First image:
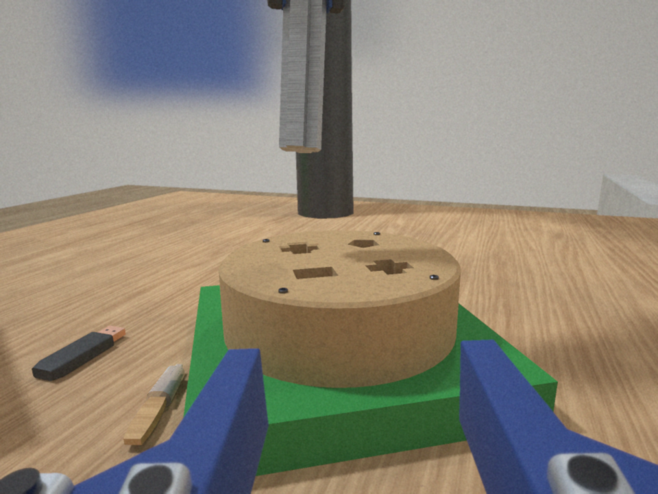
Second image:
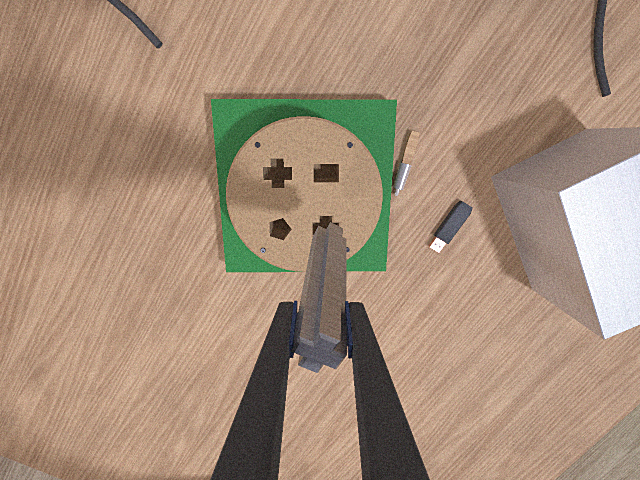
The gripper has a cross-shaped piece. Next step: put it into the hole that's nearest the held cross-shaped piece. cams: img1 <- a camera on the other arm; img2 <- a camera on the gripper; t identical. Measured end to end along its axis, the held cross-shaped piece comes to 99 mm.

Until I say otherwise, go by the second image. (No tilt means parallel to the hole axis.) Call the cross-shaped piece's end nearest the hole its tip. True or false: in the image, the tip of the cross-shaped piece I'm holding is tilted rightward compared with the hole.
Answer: True

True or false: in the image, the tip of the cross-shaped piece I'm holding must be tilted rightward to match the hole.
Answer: False

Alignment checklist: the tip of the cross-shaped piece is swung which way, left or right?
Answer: right

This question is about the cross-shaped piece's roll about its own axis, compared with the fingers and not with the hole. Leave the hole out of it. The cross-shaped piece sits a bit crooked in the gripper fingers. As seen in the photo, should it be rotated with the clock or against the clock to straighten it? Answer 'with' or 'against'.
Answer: against

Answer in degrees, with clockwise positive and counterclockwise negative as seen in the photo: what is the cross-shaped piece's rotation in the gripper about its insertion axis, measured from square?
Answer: +25°

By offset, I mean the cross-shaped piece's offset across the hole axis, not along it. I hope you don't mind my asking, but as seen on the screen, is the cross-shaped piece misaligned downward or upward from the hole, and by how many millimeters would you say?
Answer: Upward, 9.7 mm

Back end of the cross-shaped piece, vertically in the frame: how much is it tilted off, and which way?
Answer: 11°, down

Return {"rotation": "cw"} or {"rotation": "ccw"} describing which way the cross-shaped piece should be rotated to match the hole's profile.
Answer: {"rotation": "ccw"}

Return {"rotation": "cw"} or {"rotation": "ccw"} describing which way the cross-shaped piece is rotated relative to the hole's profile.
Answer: {"rotation": "cw"}

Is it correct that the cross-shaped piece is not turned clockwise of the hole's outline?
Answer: No
